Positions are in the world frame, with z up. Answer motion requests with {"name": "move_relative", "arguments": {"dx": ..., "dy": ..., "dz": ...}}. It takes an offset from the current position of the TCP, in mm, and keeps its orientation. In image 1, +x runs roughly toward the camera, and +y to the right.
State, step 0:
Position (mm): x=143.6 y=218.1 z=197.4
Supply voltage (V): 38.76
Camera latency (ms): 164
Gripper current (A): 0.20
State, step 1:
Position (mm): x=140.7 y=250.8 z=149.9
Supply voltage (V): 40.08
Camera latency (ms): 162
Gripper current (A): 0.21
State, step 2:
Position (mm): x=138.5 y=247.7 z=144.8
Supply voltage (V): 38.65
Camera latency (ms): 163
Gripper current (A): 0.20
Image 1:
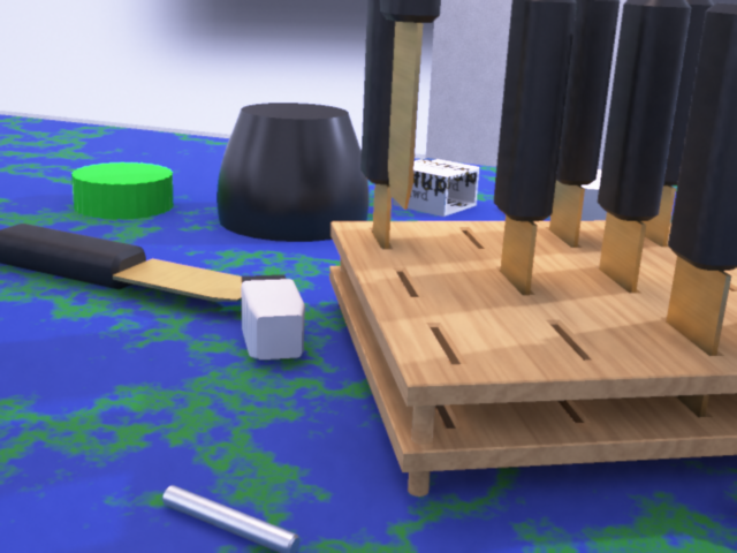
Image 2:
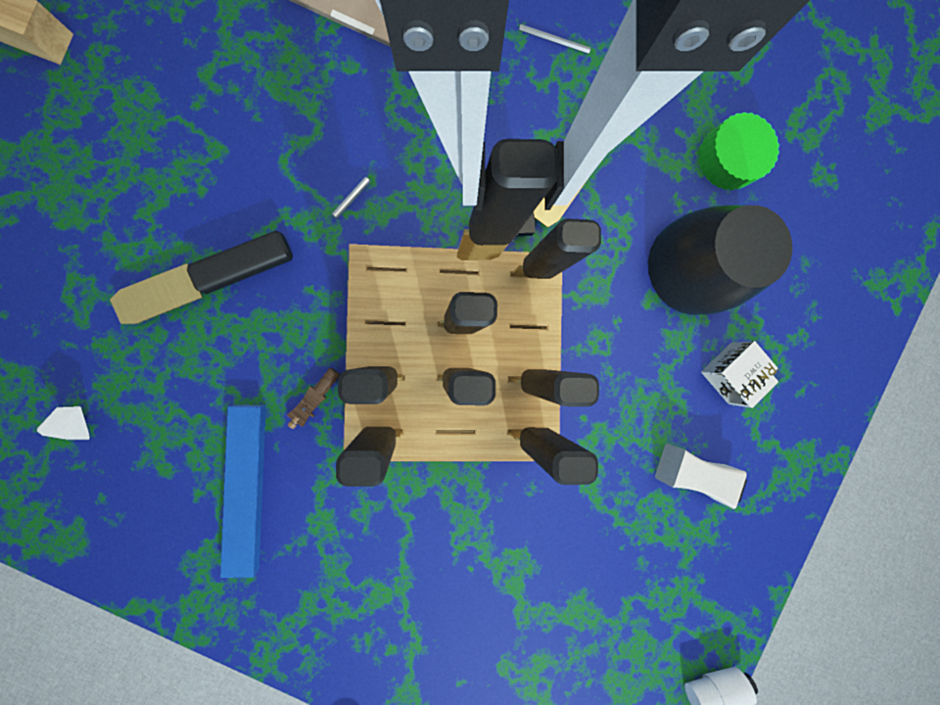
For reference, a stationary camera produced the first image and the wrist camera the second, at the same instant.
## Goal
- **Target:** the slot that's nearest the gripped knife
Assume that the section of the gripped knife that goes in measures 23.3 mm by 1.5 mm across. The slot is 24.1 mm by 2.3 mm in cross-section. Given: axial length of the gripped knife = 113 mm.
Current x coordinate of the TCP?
138.5

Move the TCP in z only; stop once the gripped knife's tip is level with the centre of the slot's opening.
{"name": "move_relative", "arguments": {"dx": 0.0, "dy": 0.0, "dz": -22.3}}

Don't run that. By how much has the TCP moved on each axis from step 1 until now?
x=-2.2 y=-3.1 z=-5.1
